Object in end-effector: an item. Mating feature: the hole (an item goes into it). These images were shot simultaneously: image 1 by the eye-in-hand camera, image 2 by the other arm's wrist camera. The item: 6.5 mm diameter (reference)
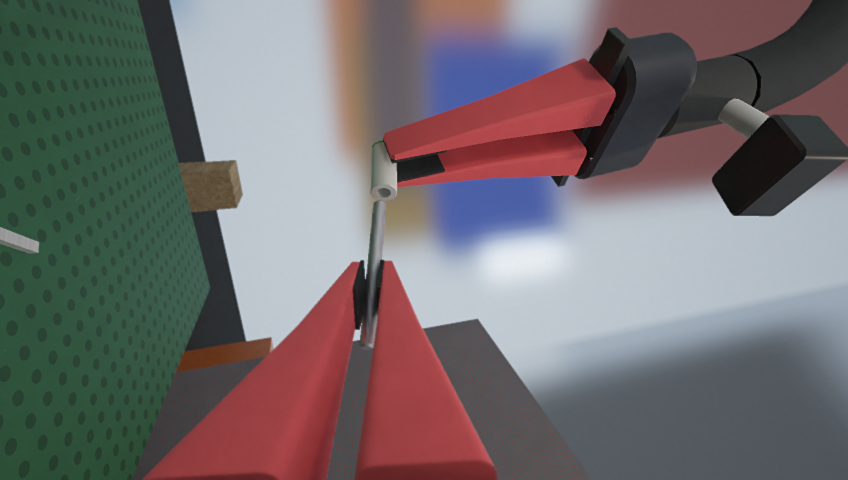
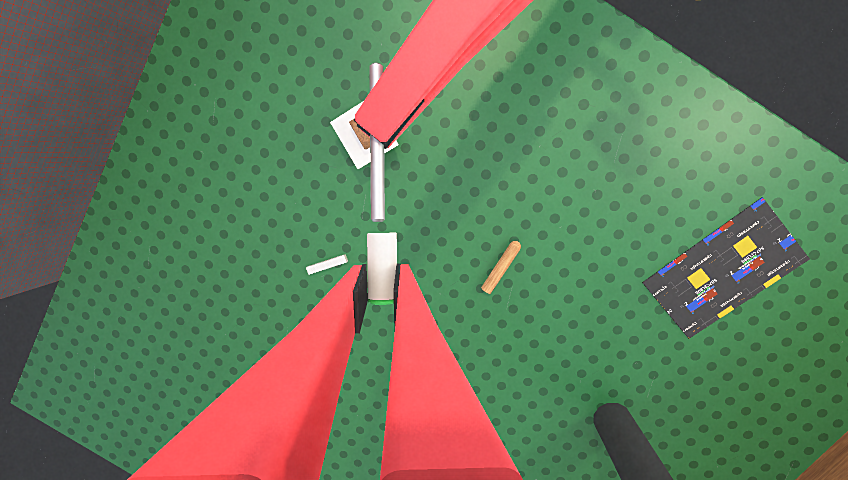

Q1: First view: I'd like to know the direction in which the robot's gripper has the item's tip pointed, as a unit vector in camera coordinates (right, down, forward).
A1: [0.00, -0.83, 0.56]
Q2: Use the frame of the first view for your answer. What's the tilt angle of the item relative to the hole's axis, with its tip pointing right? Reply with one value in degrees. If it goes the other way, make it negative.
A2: +3
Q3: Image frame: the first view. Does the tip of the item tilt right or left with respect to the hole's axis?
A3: Right
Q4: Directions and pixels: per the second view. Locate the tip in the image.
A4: (378, 221)
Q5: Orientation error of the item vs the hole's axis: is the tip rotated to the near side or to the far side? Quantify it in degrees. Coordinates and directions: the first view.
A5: 0°
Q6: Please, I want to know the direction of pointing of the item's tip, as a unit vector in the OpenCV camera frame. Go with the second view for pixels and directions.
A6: [0.01, 1.00, -0.04]
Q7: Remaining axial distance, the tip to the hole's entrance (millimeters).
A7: 5 mm
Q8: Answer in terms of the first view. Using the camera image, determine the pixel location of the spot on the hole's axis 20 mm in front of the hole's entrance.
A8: (383, 225)
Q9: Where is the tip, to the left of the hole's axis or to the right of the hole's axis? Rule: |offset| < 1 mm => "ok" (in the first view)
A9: Left
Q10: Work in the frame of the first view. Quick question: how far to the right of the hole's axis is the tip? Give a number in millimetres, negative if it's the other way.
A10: -2
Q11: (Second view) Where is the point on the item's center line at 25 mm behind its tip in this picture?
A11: (377, 167)
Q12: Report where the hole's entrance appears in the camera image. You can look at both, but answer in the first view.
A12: (383, 192)
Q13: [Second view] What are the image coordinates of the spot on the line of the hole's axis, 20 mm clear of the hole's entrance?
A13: (381, 188)
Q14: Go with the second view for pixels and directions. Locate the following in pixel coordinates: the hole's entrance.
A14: (381, 232)
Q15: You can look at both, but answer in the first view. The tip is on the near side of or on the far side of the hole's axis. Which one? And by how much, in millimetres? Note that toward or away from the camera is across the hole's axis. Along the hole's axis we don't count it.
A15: Far side, 2 mm
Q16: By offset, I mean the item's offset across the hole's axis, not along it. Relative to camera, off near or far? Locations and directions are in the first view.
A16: Far
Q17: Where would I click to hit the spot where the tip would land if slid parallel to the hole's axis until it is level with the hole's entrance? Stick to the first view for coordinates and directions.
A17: (379, 195)
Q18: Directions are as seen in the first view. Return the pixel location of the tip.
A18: (379, 203)
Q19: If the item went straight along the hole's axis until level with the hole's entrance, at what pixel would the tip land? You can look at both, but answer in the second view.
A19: (378, 232)
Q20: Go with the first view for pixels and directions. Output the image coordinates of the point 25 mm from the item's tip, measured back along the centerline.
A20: (376, 245)
